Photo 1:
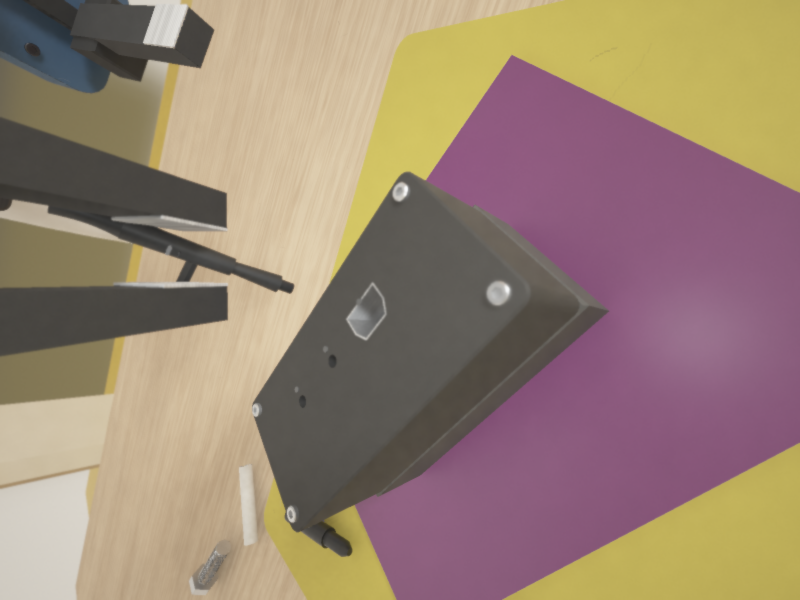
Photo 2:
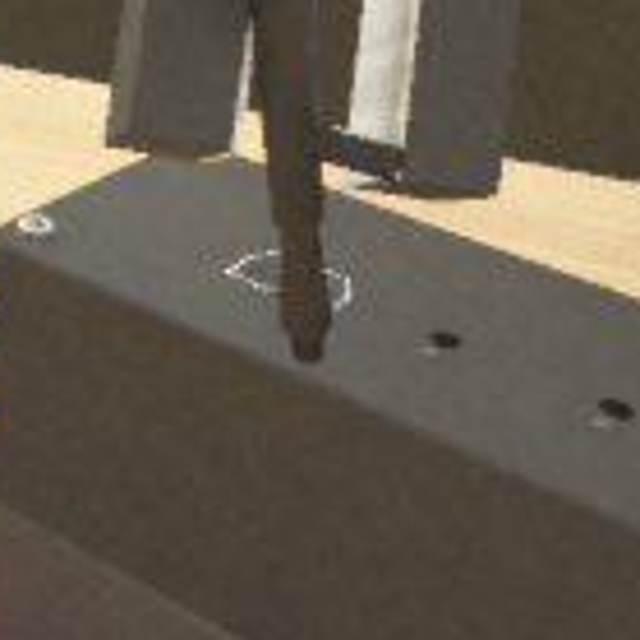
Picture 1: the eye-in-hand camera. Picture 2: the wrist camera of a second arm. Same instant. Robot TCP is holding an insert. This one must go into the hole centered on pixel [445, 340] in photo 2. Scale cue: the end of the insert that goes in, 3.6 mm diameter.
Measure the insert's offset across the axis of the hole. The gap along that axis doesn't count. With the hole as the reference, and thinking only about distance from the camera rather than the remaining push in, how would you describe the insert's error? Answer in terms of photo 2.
Closer to the camera than the target
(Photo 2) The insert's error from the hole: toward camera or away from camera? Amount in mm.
Toward camera, 22 mm.
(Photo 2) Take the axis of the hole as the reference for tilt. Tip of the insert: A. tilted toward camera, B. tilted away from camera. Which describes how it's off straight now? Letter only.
B
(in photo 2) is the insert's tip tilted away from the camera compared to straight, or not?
yes
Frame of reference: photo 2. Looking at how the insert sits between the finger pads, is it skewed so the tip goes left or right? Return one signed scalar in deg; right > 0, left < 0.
20
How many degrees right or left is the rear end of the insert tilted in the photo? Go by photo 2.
9° left.
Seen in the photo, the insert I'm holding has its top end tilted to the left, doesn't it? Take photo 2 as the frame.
Yes
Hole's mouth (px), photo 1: (332, 361)
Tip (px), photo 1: (291, 288)
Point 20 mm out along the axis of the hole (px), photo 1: (272, 365)
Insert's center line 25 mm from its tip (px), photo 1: (210, 258)
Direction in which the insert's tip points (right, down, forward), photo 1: [0.75, 0.32, 0.58]
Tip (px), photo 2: (308, 353)
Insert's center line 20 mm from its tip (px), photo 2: (297, 205)
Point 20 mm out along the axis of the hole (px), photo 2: (474, 188)
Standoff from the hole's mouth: 7 mm
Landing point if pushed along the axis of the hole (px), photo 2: (299, 407)
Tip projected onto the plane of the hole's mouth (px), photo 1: (309, 290)
